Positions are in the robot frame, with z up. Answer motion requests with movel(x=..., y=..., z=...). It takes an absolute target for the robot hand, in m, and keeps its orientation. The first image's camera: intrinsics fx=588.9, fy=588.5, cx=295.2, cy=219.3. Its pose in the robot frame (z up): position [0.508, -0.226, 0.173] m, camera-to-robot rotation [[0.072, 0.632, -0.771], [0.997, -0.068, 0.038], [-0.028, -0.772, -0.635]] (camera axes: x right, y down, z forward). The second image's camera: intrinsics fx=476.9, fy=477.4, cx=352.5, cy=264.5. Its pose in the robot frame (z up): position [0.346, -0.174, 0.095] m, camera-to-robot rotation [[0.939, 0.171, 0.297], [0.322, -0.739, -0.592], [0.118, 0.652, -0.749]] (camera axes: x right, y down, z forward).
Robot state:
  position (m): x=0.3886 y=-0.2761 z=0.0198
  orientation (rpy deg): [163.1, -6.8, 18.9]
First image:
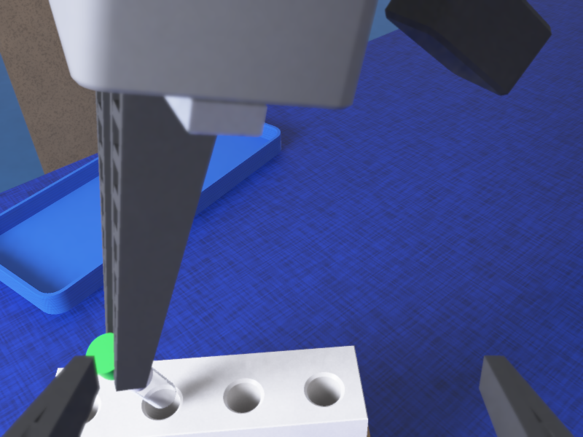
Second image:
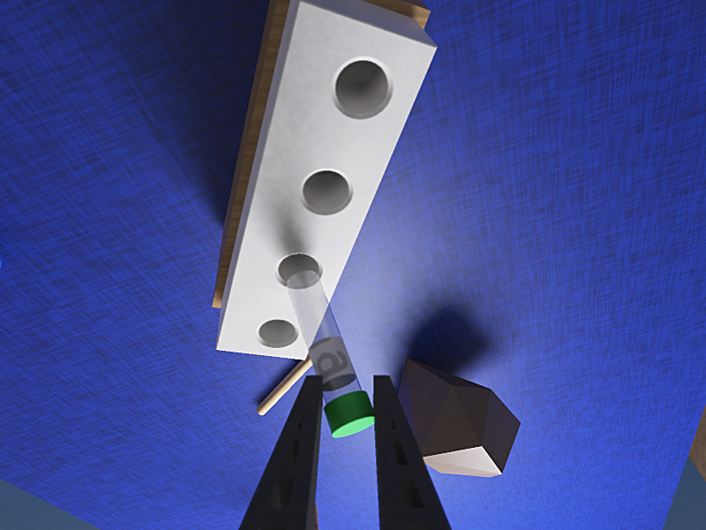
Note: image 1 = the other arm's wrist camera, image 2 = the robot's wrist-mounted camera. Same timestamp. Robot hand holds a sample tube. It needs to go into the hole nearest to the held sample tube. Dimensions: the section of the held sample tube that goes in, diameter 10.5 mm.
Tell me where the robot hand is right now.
x=0.3886 y=-0.2761 z=0.0198
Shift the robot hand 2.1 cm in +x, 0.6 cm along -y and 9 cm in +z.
movel(x=0.4096, y=-0.2821, z=0.1098)
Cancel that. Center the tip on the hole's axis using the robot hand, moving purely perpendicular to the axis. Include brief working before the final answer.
Now at x=0.3886 y=-0.2761 z=0.0198
Move by x=-0.0004 y=-0.0015 z=0.0000
x: 0.3886 - 0.0004 = 0.3882
y: -0.2761 - 0.0015 = -0.2776
z: 0.0198 + 0.0000 = 0.0198
=> movel(x=0.3882, y=-0.2776, z=0.0198)
